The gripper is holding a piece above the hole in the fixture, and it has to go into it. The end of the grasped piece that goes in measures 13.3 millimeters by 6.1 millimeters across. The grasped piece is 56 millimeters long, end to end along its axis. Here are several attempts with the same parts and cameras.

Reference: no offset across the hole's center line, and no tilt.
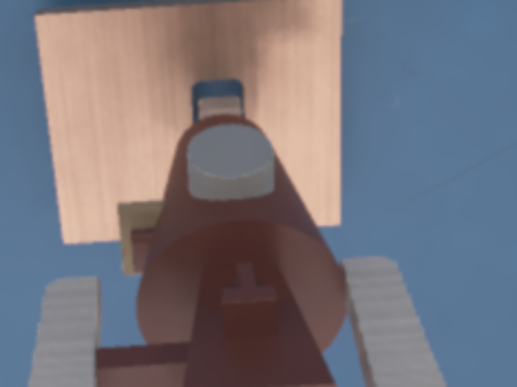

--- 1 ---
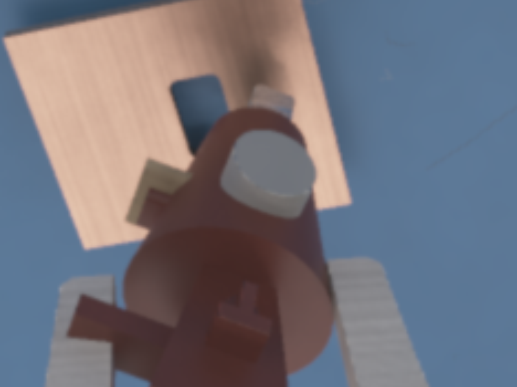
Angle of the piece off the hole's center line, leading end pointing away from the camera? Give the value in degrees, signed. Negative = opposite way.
-2.9

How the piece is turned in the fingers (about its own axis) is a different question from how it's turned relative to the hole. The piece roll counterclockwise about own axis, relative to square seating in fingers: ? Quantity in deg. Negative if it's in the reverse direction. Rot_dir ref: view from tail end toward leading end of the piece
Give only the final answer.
-19.0

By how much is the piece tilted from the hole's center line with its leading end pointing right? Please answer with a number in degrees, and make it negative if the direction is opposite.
+9.0

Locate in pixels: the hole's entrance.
(204,117)

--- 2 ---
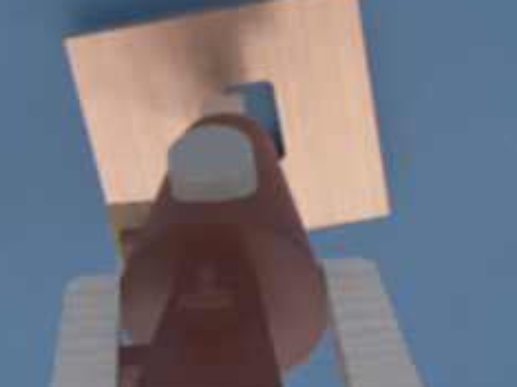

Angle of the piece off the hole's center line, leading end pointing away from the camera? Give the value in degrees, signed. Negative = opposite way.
-3.1

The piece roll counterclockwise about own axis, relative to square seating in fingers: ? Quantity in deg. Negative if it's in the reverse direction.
+4.6

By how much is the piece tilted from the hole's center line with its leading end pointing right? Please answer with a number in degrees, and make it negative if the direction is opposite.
+5.4

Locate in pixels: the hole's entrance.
(254,124)

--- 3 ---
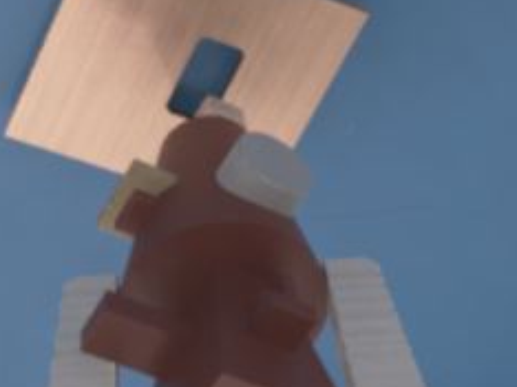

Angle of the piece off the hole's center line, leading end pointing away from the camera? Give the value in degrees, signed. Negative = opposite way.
0.0

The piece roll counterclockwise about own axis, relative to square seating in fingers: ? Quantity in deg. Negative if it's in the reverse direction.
-31.4

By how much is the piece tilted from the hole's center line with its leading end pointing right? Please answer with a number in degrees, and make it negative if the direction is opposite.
0.0

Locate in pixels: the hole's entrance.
(204,81)

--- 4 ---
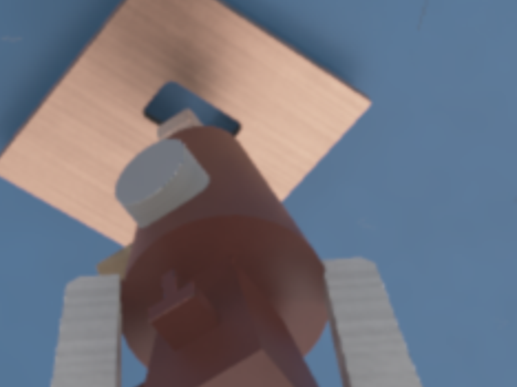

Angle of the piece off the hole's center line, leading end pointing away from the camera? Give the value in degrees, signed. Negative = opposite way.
+2.4

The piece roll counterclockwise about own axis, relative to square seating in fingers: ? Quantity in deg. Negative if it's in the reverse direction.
+30.5

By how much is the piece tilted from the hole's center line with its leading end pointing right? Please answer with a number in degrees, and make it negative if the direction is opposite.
-1.9

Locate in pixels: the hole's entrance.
(192,119)

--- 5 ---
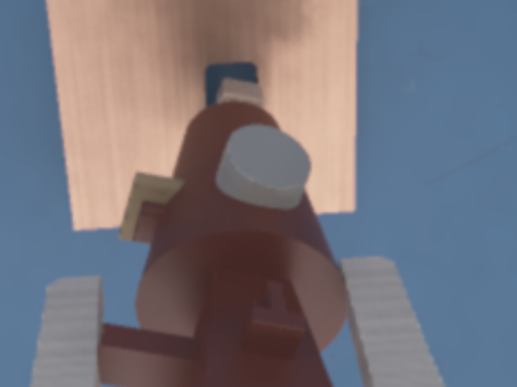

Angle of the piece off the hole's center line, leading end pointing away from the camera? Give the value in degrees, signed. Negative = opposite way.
-5.8

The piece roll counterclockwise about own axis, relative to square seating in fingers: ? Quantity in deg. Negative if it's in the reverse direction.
-16.0

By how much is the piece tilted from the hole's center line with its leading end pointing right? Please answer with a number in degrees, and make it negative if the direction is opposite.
+3.7

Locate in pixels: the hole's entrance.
(232,105)

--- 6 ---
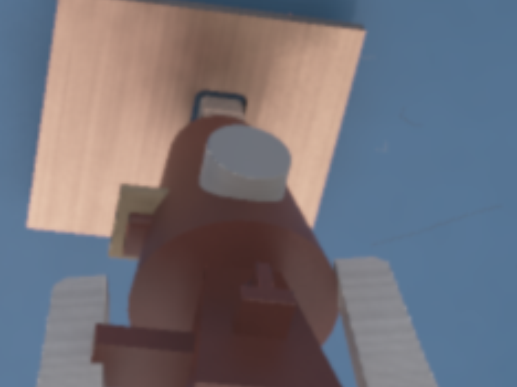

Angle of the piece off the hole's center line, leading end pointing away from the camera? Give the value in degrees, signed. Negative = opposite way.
-0.1

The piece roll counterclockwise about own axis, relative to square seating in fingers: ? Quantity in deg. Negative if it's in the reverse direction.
-12.8

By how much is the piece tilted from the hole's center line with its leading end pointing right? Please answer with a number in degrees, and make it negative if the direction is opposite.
0.0

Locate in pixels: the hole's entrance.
(213,134)

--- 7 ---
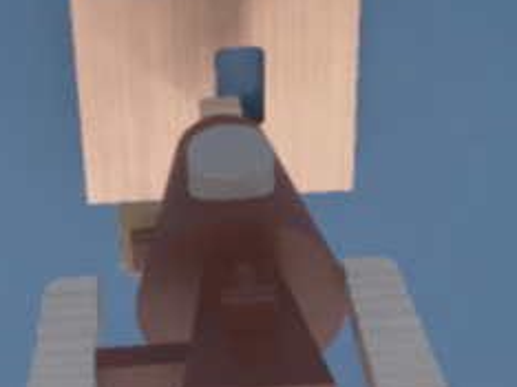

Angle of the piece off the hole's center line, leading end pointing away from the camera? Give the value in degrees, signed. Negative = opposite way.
0.0

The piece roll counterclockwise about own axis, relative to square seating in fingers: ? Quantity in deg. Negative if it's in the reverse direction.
0.0

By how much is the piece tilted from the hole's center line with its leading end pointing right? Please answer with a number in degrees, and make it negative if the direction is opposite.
0.0

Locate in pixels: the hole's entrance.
(240,87)
